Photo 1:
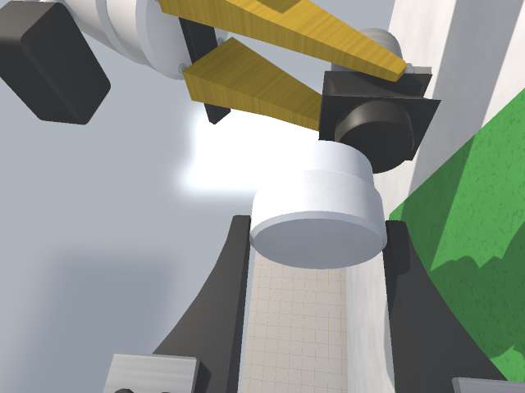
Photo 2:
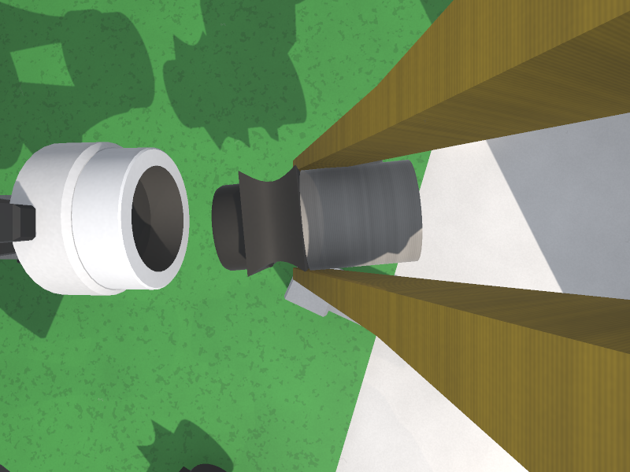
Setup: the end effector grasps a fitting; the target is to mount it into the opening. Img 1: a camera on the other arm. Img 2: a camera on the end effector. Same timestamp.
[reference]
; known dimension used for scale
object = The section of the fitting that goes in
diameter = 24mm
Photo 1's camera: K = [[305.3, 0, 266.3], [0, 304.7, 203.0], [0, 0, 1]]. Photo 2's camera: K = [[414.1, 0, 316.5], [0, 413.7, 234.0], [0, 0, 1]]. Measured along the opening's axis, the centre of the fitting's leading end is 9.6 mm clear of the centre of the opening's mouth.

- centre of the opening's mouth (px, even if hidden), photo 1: (315, 176)
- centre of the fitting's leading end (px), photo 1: (373, 150)
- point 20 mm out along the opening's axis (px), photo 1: (315, 129)
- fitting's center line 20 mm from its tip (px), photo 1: (369, 110)
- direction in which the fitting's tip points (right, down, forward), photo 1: [-0.14, 0.80, -0.58]
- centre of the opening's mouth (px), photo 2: (160, 218)
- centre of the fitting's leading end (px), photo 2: (224, 228)
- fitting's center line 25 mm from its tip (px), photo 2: (313, 220)
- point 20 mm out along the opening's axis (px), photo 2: (241, 218)
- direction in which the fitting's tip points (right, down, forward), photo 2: [-0.99, 0.09, 0.06]
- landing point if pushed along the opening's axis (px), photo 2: (191, 228)
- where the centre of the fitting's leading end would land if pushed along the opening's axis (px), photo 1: (376, 174)

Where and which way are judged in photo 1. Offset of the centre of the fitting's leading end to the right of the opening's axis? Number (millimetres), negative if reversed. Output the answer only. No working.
18

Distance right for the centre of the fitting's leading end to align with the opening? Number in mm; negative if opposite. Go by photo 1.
-18

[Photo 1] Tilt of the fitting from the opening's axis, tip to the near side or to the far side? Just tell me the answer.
near side

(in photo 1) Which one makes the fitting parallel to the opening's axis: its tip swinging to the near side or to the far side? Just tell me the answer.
far side

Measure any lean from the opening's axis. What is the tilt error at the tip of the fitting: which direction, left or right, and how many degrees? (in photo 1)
Left, 2°

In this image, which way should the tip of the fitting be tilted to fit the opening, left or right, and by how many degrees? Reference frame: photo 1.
Right, 2 degrees

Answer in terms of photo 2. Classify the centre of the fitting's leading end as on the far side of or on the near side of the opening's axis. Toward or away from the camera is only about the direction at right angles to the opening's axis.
far side
